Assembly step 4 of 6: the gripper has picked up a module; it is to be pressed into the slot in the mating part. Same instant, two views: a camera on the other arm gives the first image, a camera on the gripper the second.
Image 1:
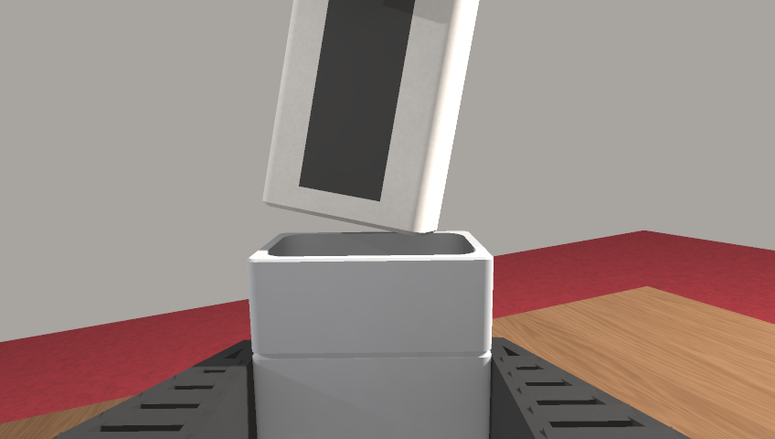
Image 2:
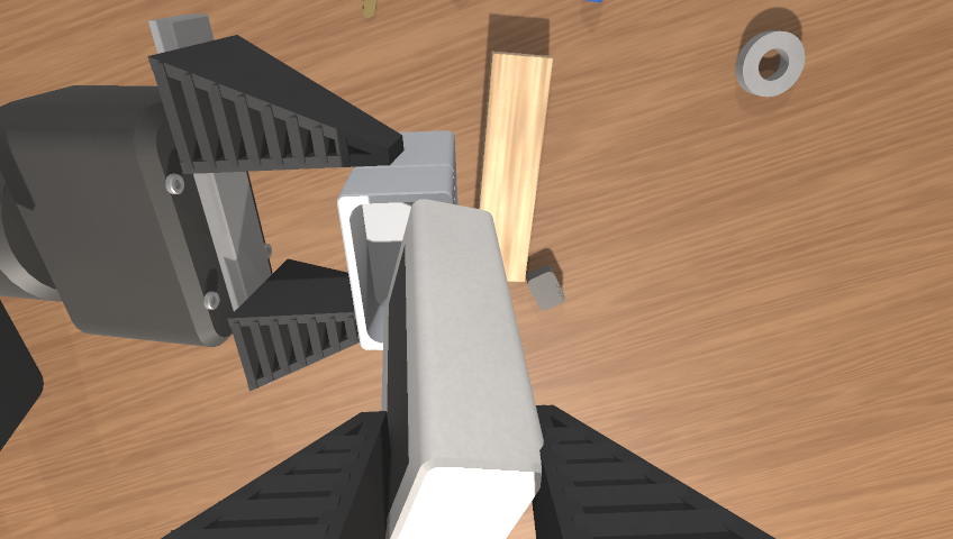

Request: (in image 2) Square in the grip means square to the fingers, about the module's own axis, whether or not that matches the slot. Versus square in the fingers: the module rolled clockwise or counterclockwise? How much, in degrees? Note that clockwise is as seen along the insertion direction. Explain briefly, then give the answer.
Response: Across its tip, its midline runs from [400, 260] to [469, 271]
Square in the fingers, that would run from [399, 269] to [470, 263]
So it's rolled about 18° clockwise
So: Clockwise, 18°
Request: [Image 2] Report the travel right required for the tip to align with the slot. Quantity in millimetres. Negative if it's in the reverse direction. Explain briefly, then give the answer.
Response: Tip at [435, 266], slot at [402, 277]
Gap along the axis ≈ 3.5 mm
Pushed straight in, it lands at [435, 258]
Its miss has a component of 30.2 px right
Scale that way ≈ 4.43 px/mm
Offset = 30.2 / 4.43 = 6.8 mm
So: -6.8
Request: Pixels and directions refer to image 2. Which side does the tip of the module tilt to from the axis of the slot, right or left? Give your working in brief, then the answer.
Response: Tip at [435, 266]
50 mm back along its center line: [452, 476]
If it were straight, that would be at [420, 439]
The difference has a component of 38.7 px right
At about 6.81 px/mm, that's 38.7 / 6.81 = 5.7 mm
Its rear end leans asin(5.7 / 50) = 7° that way, so its tip points left
So: Left
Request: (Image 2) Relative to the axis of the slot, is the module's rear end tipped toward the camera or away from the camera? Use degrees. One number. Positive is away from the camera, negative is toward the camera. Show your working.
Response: If it were straight, the module would be seen about 30° from end-on
It's seen about 40° from end-on
Its rear end leans 40 - 30 = 10° away from the camera, so its tip points toward the camera
So: 10
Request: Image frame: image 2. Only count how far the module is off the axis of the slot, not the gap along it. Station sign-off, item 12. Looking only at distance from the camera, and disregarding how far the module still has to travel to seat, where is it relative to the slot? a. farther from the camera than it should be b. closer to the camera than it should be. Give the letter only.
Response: b
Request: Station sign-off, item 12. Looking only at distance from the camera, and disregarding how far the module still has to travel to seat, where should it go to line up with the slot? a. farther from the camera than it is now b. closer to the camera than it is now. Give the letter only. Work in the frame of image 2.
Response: a
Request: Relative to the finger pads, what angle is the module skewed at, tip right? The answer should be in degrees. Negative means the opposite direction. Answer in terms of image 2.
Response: -5
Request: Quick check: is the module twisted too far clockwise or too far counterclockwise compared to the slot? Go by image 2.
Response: clockwise
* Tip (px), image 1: [350, 219]
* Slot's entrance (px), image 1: [372, 243]
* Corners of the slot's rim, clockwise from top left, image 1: [260, 256], [286, 234], [461, 232], [480, 254]
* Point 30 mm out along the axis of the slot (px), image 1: [369, 80]
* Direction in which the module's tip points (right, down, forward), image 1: [-0.17, 0.98, 0.07]
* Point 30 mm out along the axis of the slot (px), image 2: [387, 361]
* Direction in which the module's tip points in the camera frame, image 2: [-0.11, -0.64, 0.76]
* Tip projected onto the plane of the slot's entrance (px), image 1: [351, 235]
